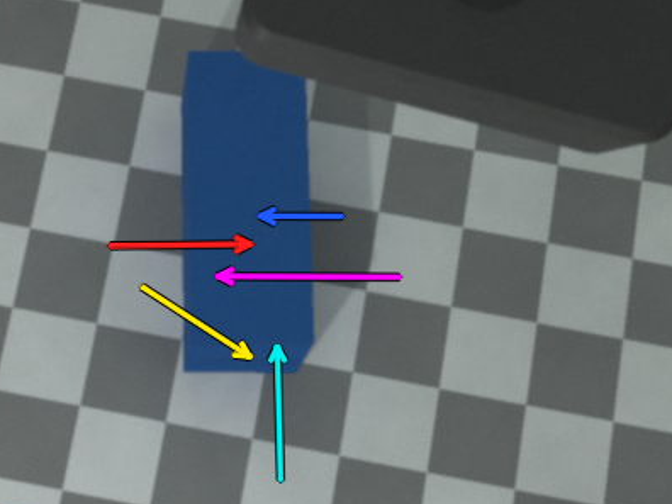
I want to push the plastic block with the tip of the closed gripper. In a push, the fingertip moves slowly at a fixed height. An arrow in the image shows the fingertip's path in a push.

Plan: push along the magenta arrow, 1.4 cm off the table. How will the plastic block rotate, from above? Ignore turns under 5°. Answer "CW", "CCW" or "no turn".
CW
